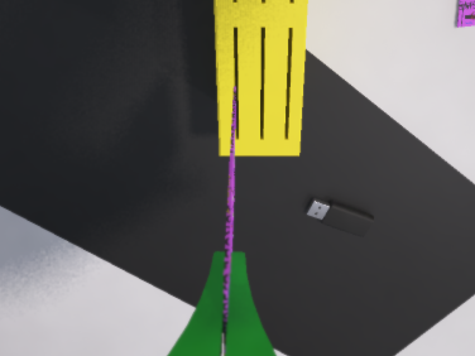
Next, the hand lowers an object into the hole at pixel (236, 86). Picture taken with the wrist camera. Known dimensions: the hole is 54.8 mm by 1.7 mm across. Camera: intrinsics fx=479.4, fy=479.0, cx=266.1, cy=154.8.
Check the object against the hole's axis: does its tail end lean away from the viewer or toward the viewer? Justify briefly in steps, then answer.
If it were straight, the object would be seen about 28° from end-on
It's seen about 37° from end-on
Its tail end leans 37 - 28 = 9° away from the viewer, so its tip points toward the viewer
So: away
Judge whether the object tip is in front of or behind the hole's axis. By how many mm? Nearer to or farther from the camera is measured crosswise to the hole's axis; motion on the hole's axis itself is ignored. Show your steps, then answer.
Tip at [233, 147], hole at [236, 86]
Gap along the axis ≈ 44.2 mm
Pushed straight in, it lands at [236, 103]
Its miss has a component of 16.9 px away from the viewer
Scale that way ≈ 2.01 px/mm
Offset = 16.9 / 2.01 = 8.4 mm
So: 8.4 mm behind
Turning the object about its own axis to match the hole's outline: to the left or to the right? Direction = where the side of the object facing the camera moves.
left
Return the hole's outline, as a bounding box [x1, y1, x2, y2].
[233, 28, 238, 138]
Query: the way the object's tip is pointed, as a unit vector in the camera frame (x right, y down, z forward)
[-0.03, -0.61, 0.79]
